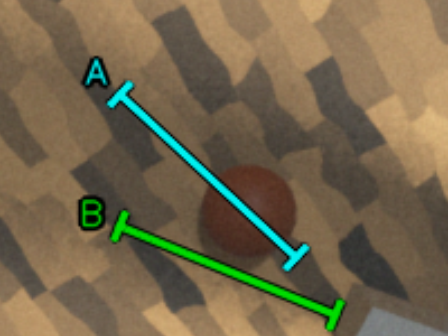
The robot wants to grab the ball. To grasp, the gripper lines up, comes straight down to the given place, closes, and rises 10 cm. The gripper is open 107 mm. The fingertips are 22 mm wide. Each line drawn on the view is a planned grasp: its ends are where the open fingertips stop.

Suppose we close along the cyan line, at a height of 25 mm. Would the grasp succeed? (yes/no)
yes
